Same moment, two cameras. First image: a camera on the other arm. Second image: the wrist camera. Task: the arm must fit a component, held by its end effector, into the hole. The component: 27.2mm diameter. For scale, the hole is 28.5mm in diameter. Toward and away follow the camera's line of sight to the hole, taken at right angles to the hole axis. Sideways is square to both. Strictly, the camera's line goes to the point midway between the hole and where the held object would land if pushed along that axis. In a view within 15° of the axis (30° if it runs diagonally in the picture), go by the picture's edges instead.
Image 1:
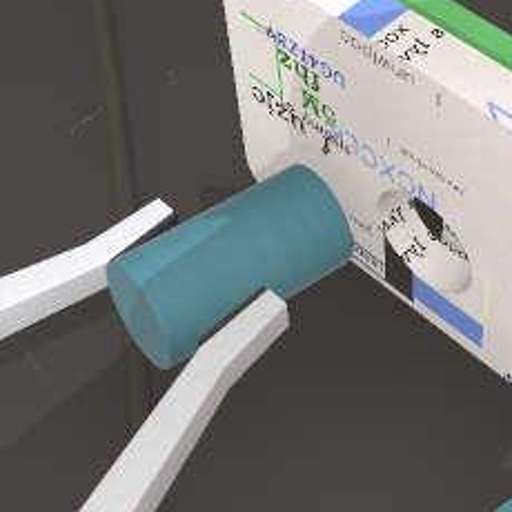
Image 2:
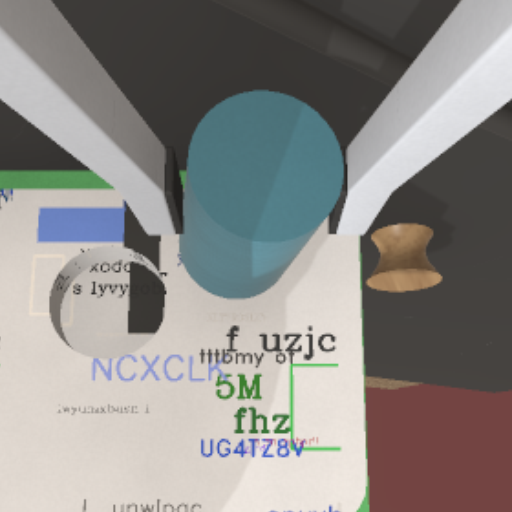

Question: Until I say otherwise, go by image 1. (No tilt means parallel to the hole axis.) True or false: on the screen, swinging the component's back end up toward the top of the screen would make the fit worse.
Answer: True
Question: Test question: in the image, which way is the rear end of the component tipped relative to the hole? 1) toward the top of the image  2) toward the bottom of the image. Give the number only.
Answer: 1
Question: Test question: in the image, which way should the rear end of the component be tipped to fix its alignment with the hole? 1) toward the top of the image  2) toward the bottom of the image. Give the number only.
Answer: 2
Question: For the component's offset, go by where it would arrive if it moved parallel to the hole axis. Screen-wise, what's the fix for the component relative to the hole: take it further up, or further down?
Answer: Take it further down on the screen.
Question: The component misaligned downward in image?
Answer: No
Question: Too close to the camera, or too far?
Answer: Too far.
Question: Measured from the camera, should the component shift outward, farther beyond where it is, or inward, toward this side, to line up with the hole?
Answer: Inward
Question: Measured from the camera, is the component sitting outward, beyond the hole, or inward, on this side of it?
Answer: Outward
